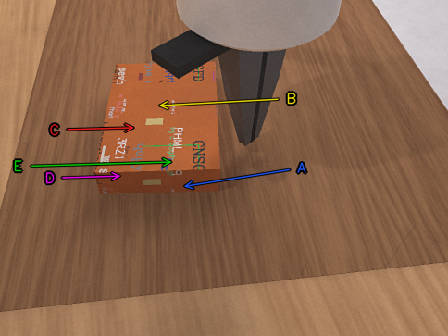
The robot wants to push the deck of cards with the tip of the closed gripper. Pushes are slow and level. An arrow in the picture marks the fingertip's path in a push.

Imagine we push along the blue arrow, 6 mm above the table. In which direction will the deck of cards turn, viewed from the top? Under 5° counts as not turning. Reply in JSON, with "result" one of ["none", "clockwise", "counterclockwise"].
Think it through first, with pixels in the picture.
The push goes from (289, 169) to (185, 186).
In the picture, it goes mostly left.
The center of mass is at (163, 121).
The push's line passes below the center of mass.
Pushing left, below the center of mass, turns it clockwise.
Answer: {"result": "clockwise"}
